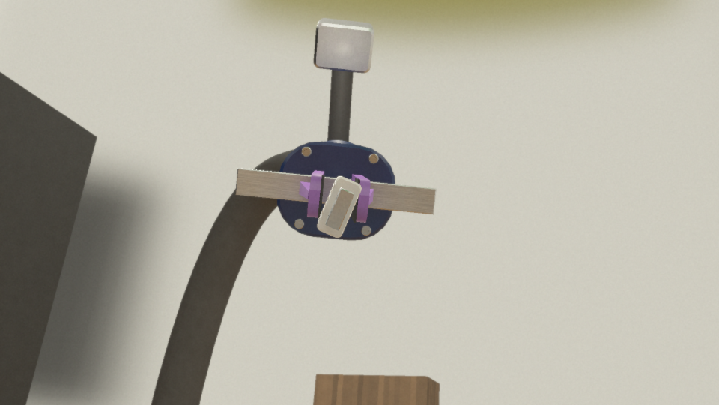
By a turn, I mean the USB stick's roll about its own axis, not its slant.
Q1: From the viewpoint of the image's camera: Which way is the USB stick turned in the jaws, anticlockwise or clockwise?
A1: Clockwise
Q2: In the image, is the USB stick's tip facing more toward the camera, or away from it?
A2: Toward
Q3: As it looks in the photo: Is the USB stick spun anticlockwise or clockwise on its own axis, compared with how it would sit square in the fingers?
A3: Clockwise
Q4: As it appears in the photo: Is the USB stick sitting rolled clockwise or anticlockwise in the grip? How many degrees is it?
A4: Clockwise, 18°
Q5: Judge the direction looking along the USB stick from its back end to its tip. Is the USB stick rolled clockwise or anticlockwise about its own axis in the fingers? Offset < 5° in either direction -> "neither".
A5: Anticlockwise
